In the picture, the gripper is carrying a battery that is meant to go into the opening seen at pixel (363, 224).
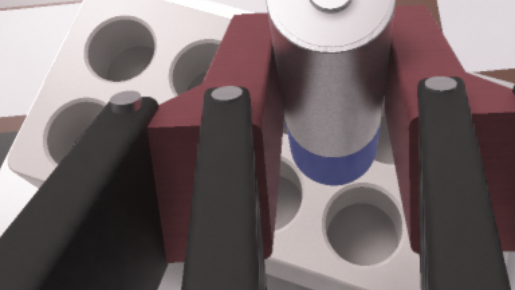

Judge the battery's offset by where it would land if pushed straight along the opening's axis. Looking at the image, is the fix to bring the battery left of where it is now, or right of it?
The fix is to bring it right.

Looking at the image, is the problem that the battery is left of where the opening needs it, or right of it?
It's left of it.

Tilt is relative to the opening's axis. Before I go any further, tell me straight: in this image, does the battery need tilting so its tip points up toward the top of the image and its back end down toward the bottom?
Yes

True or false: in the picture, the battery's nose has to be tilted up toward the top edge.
True

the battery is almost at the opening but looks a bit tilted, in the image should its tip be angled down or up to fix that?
its tip should be angled up.

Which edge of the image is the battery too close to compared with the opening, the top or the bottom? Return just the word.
top

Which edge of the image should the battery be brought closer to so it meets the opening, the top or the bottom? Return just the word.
bottom

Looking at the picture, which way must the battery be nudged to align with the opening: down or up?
Down
